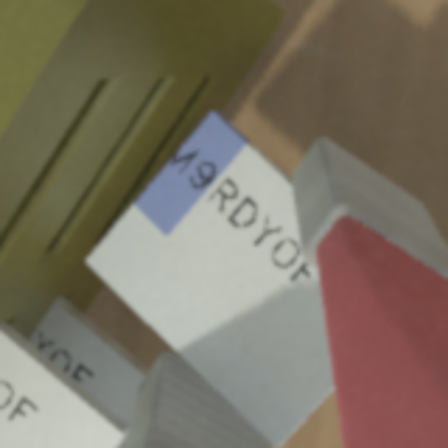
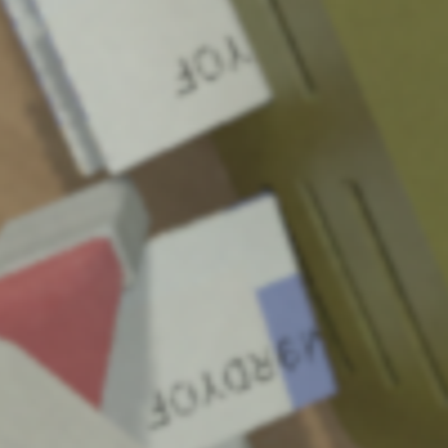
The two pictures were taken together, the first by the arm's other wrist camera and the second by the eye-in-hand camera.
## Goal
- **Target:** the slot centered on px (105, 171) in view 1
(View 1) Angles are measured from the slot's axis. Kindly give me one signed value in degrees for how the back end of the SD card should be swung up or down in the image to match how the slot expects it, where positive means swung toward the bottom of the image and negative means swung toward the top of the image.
-5°
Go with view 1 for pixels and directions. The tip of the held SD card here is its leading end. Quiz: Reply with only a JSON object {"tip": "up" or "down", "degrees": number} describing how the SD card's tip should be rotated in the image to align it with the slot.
{"tip": "down", "degrees": 5}
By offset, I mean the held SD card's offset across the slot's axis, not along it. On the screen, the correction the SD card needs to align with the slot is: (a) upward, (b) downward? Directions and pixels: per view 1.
(b) downward
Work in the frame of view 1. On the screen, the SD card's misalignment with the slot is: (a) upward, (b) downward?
(a) upward
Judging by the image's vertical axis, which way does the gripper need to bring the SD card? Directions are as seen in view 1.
Down
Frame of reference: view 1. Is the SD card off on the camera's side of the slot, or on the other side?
the other side
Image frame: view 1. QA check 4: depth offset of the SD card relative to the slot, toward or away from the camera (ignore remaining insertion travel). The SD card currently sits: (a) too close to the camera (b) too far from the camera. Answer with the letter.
b
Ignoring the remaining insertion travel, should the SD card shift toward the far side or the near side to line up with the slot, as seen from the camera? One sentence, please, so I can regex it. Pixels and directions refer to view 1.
It should shift toward the near side.
